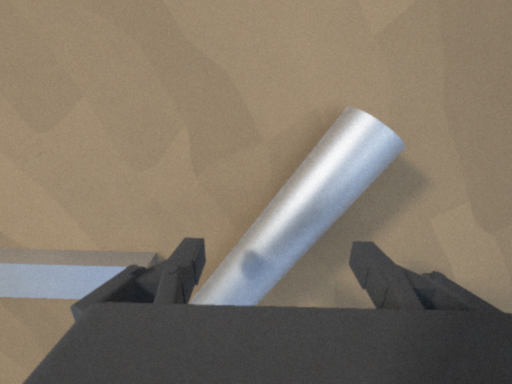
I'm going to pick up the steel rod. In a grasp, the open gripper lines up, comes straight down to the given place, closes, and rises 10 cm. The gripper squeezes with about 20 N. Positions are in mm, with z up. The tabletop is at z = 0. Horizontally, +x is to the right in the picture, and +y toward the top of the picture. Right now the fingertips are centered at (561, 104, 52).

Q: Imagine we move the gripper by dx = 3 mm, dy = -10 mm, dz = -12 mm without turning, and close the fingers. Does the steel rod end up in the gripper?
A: No.

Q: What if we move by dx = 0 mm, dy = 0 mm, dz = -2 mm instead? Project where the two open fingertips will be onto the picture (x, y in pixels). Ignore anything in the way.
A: (206, 247) and (348, 250)
